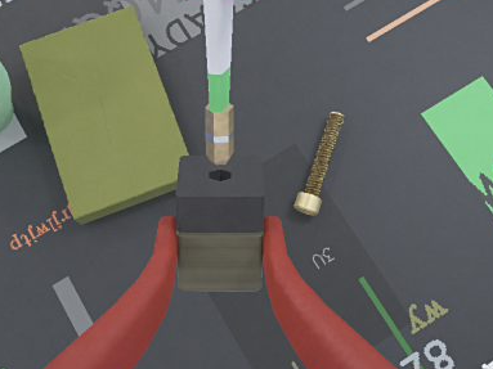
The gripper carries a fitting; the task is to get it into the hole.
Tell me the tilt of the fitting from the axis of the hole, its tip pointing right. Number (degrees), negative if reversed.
0
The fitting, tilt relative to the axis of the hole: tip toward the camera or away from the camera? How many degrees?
5° away
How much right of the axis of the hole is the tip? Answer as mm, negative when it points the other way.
-0.1
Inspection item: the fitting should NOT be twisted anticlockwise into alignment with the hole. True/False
False
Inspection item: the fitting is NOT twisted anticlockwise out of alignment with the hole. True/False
True
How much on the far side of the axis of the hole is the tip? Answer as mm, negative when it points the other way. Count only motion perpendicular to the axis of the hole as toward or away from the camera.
-25.7
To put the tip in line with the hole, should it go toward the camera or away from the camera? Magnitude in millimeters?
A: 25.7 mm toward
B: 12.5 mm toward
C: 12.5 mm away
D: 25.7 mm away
D
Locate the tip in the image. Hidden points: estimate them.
(219, 160)
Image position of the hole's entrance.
(220, 175)
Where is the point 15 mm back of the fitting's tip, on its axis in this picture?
(219, 81)
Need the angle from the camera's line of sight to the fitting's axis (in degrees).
58
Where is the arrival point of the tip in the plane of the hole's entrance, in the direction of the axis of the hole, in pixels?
(219, 241)
